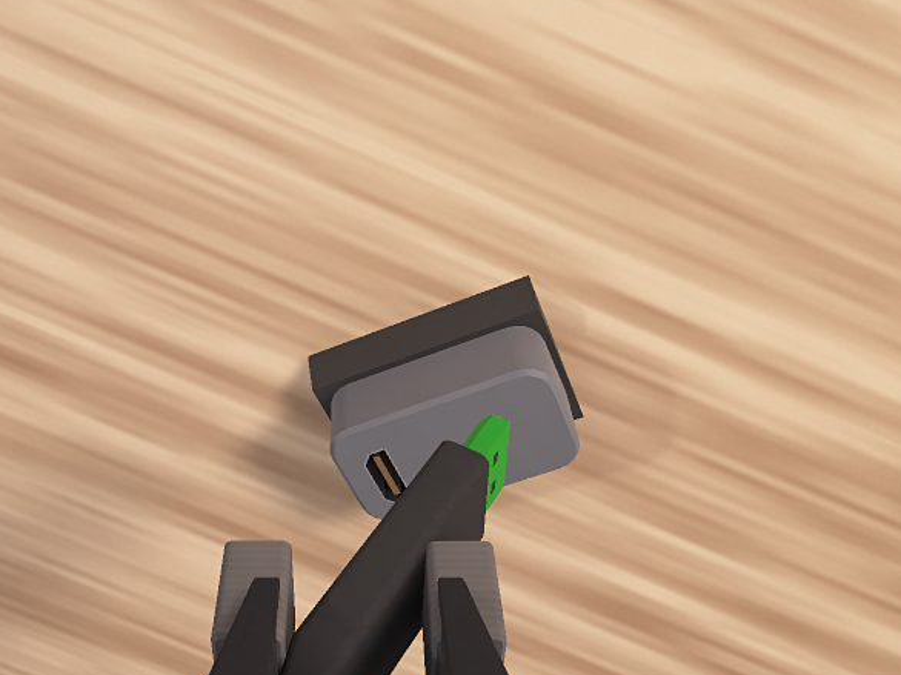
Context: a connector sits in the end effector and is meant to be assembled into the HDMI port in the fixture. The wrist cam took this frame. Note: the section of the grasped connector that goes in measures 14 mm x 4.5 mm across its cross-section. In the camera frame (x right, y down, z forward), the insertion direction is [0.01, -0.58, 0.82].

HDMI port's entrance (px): [387, 478]
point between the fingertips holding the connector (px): [358, 582]
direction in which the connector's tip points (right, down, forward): [0.55, -0.57, 0.61]
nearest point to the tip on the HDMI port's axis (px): [392, 635]
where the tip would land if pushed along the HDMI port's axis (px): [469, 302]

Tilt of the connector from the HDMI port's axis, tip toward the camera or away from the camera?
toward

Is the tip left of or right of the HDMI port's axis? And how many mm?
right, 18.6 mm

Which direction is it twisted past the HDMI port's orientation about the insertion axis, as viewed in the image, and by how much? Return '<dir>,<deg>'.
clockwise,24.1

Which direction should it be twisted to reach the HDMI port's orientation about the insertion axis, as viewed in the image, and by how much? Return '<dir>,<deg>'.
counterclockwise,24.1

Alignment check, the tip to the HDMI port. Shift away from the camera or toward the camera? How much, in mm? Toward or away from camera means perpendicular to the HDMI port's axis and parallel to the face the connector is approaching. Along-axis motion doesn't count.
away, 40.7 mm

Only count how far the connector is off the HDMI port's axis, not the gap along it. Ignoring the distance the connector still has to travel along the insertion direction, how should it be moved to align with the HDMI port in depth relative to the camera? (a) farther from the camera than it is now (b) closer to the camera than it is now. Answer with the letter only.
a
